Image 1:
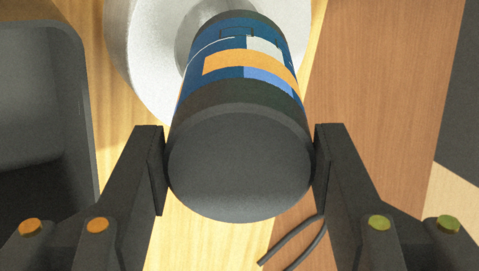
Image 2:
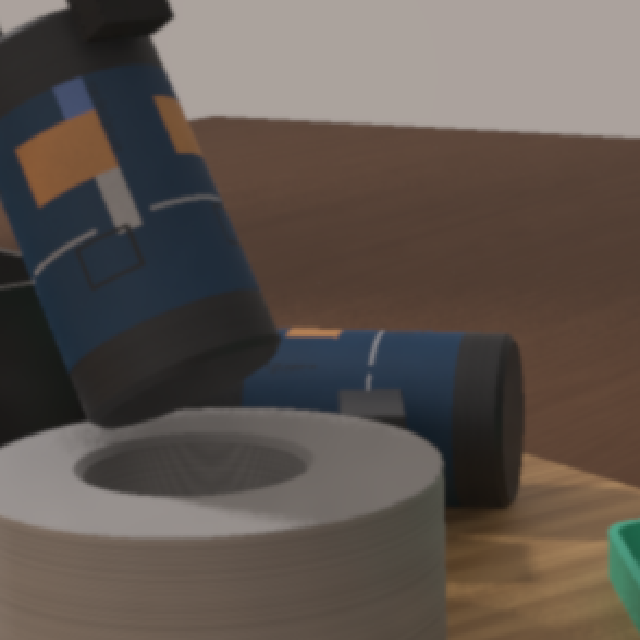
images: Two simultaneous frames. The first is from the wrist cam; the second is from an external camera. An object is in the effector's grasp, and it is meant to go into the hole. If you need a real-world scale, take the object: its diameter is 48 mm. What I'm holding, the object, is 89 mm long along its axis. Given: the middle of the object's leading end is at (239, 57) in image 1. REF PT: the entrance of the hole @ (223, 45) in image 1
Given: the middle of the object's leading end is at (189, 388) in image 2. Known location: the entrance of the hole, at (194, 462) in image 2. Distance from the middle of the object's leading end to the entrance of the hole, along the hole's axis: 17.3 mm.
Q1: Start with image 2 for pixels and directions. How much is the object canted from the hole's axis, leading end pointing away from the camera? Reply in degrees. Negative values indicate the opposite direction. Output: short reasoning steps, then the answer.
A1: If it were straight, the object would be seen about 77° from end-on
It's seen about 100° from end-on
Its back end leans 100 - 77 = 23° away from the camera, so its leading end points toward the camera
Answer: -23
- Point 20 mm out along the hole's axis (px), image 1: (243, 58)
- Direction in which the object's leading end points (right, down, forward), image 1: [0.00, -0.56, 0.83]
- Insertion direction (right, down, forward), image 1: [-0.52, -0.47, 0.71]
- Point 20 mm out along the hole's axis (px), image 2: (191, 377)
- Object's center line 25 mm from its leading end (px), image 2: (148, 289)
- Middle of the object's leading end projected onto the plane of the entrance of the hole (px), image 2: (191, 462)
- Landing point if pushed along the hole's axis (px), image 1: (222, 45)
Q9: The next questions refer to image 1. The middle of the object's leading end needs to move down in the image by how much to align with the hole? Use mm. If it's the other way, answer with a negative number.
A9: -0.6
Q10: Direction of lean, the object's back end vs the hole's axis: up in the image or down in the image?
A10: Down
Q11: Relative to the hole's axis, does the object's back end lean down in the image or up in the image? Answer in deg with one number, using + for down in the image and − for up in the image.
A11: 19
